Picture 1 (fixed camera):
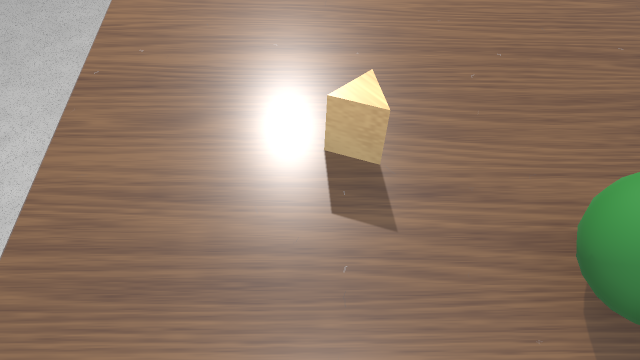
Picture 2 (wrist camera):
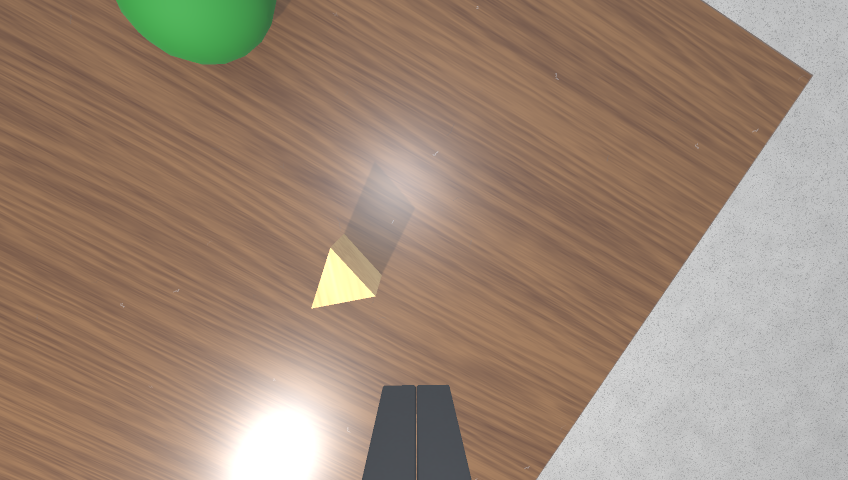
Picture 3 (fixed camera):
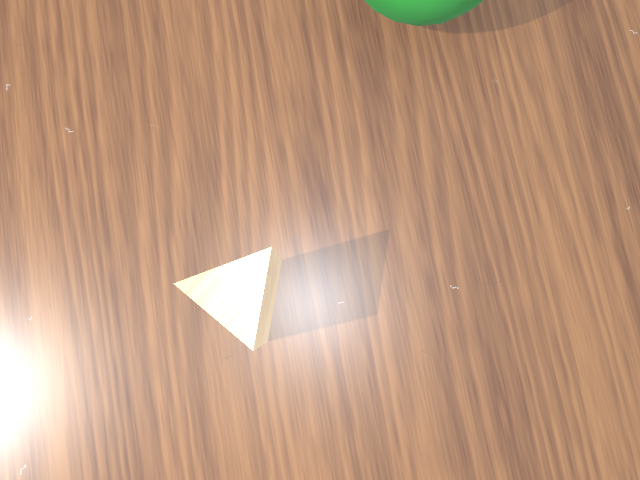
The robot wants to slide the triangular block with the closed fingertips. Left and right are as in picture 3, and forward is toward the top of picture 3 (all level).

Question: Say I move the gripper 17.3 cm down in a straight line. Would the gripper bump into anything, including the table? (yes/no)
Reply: yes
